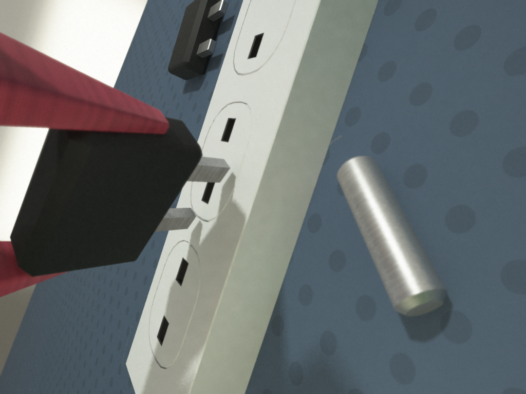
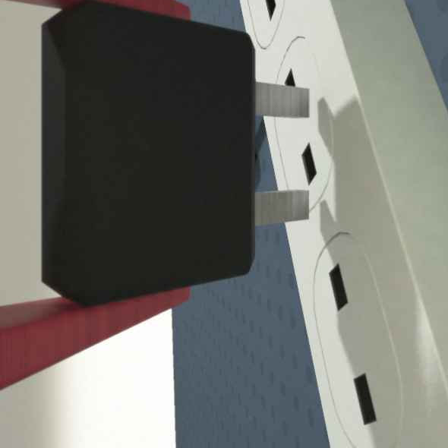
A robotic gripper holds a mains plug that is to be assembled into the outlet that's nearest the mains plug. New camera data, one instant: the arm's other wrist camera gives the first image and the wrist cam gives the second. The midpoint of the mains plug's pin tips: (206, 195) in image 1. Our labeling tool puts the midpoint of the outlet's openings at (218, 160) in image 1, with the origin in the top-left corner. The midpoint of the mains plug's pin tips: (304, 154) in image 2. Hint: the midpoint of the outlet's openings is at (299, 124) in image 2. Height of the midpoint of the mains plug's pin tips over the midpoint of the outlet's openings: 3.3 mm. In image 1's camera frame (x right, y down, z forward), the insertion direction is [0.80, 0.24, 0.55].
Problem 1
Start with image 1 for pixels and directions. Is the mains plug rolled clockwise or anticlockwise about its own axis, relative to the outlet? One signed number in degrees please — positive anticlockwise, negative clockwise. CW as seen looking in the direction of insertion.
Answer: -32
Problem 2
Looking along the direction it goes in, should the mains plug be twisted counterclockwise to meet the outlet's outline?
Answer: Yes.
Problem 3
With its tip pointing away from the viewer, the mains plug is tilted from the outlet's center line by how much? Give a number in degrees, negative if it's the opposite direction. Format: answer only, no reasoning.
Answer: 18
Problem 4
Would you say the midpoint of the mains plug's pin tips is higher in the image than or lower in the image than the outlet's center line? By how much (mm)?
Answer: 12 mm lower
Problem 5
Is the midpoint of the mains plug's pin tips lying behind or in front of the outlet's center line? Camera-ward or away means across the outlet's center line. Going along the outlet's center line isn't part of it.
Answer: In front
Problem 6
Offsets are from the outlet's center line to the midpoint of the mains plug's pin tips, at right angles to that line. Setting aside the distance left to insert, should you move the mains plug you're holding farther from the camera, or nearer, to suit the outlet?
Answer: Farther
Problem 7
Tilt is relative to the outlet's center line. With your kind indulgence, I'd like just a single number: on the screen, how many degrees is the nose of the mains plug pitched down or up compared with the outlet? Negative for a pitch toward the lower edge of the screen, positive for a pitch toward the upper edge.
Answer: +10°
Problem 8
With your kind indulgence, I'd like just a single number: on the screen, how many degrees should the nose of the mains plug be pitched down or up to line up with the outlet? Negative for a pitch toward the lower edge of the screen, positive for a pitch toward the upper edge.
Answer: -10°
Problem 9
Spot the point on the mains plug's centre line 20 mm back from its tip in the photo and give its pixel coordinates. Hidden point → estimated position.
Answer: (152, 195)
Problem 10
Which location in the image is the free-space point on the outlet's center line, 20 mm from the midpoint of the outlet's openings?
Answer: (162, 141)
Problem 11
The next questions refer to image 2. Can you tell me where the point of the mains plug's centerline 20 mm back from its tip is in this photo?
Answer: (225, 153)
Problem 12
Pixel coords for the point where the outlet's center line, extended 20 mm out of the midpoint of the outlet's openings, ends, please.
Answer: (214, 124)
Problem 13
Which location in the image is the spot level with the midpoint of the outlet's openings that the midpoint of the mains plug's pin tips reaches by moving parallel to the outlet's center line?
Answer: (318, 153)
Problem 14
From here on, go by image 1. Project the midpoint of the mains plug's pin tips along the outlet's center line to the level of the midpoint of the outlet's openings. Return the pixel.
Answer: (215, 198)
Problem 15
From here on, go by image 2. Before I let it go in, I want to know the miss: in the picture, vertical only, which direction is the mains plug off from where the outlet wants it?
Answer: Down
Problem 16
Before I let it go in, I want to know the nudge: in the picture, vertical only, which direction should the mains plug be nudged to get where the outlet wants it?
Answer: Up
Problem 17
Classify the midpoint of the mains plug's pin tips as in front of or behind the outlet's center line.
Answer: In front
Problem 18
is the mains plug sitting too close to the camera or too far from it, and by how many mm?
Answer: too close to the camera, 12 mm
